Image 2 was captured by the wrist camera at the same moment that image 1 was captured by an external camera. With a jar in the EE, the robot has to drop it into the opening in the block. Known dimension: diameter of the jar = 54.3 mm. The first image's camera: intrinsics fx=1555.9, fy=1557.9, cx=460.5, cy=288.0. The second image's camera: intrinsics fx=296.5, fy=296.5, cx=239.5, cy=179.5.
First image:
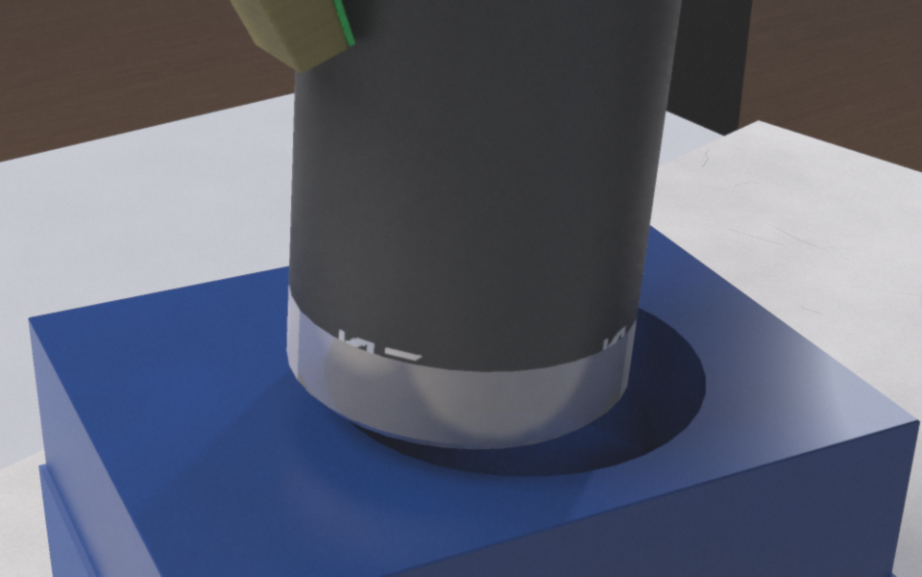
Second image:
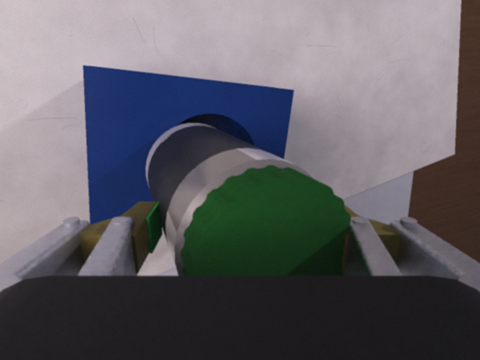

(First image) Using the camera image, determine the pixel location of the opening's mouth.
(514,367)

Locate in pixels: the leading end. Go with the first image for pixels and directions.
(457,365)

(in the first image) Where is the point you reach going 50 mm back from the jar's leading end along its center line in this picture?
(483,63)

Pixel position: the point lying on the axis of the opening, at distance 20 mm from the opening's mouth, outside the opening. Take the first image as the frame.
(519,258)

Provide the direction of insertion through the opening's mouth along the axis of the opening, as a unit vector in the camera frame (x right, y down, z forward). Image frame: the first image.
[-0.02, 0.88, 0.47]

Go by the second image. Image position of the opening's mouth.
(210,165)

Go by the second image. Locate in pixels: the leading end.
(192,168)

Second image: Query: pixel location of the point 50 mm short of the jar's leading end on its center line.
(219,197)

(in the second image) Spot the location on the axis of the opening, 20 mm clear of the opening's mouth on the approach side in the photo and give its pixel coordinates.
(218,174)

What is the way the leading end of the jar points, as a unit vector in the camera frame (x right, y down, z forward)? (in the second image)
[-0.37, -0.29, 0.88]

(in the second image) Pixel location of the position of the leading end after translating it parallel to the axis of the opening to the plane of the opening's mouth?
(191,166)

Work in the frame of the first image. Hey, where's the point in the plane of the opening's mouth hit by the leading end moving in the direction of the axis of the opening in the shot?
(457,385)

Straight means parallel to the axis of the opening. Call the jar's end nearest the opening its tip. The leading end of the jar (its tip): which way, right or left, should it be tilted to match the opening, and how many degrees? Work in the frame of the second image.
Right, 4°

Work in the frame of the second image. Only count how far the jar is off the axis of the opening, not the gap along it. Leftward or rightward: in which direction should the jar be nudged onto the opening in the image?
Rightward

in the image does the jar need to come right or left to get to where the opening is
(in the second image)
right
